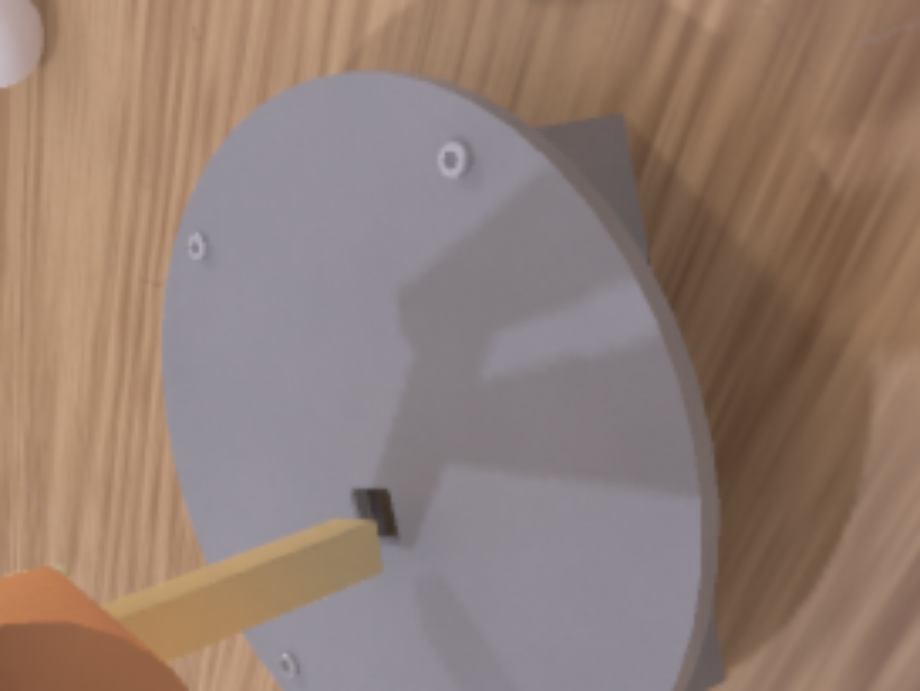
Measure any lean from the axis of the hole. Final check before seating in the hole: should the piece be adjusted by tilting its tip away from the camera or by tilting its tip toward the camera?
It should be adjusted by tilting its tip 8.2° toward the camera.

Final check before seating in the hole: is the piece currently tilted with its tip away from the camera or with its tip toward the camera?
It is tilted with its tip 8.2° away from the camera.

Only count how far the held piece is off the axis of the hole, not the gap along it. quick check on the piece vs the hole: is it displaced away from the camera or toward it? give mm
toward the camera, 2.1 mm

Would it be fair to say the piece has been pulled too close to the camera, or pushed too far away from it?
pulled

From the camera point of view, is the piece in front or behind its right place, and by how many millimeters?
In front, 2.1 mm

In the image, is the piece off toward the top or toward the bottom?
Bottom

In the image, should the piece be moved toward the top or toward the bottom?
Top

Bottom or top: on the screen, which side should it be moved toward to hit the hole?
top
